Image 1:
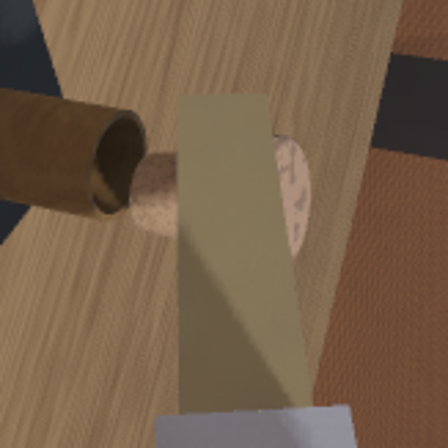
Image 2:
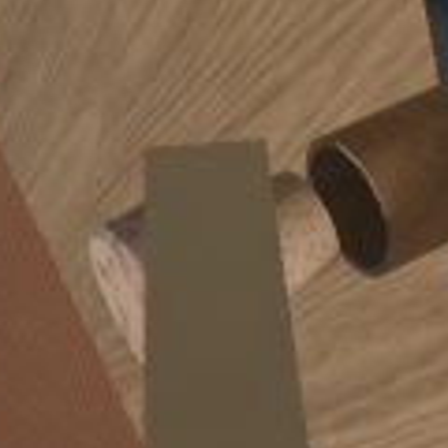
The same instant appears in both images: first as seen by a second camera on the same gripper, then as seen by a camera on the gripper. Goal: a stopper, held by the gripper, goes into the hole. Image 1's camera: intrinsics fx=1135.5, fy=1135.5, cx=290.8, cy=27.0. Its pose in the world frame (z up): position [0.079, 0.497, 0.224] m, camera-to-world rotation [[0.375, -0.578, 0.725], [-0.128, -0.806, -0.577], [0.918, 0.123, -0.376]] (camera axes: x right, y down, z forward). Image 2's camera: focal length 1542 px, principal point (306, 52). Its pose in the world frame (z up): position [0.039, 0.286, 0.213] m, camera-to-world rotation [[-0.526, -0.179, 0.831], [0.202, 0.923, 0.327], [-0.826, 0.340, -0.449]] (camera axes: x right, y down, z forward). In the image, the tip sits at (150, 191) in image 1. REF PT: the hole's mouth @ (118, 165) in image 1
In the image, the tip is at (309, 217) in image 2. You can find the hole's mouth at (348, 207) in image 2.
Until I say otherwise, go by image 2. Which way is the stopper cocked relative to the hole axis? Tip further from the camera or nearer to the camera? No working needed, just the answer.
Nearer
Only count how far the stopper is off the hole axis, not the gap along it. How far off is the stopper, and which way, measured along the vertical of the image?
1 mm toward the top
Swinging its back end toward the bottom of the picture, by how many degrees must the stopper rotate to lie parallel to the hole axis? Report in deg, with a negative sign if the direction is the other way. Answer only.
-4
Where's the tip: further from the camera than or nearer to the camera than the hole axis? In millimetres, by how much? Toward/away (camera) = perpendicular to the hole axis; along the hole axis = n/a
3 mm nearer
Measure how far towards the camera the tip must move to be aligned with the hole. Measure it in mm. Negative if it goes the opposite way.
-3
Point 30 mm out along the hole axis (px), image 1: (278, 196)
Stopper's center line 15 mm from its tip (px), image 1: (229, 199)
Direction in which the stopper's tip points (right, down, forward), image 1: [-0.92, -0.03, 0.40]
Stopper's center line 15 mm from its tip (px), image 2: (206, 274)
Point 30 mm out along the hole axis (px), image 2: (142, 304)
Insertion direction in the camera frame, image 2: [0.83, -0.34, 0.45]
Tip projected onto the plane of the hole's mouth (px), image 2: (354, 196)
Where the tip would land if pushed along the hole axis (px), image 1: (114, 184)
